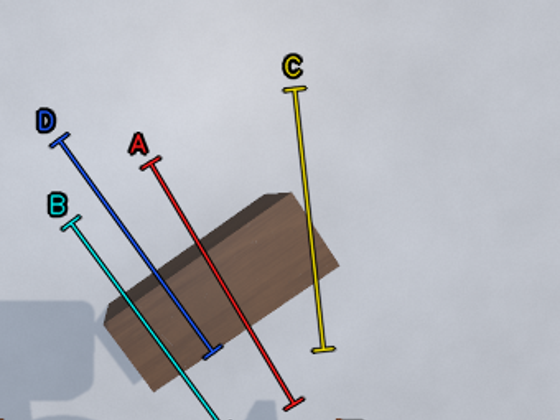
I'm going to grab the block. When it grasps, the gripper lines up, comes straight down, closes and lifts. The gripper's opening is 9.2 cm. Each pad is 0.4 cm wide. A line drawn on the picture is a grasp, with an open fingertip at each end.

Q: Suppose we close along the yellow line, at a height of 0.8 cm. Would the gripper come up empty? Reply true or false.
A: true
